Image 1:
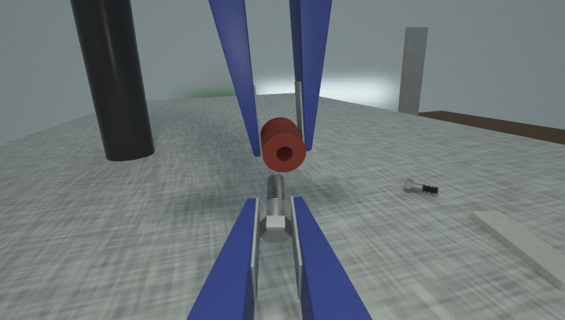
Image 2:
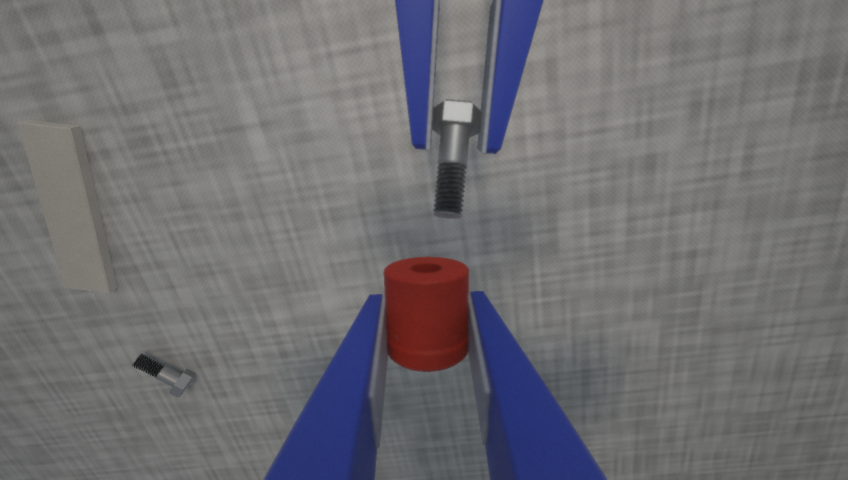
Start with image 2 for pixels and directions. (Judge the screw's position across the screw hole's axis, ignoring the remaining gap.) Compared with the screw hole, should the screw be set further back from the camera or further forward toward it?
Further forward
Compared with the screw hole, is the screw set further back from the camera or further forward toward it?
Further back
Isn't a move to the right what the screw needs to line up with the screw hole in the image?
No
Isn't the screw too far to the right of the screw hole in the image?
Yes
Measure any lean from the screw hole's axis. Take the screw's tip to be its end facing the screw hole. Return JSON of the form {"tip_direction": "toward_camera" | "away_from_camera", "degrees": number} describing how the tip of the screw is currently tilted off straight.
{"tip_direction": "toward_camera", "degrees": 19}
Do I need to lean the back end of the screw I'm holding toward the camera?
Yes.
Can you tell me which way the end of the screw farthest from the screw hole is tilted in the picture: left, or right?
Right
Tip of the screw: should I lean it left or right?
Right.
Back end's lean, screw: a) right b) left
a
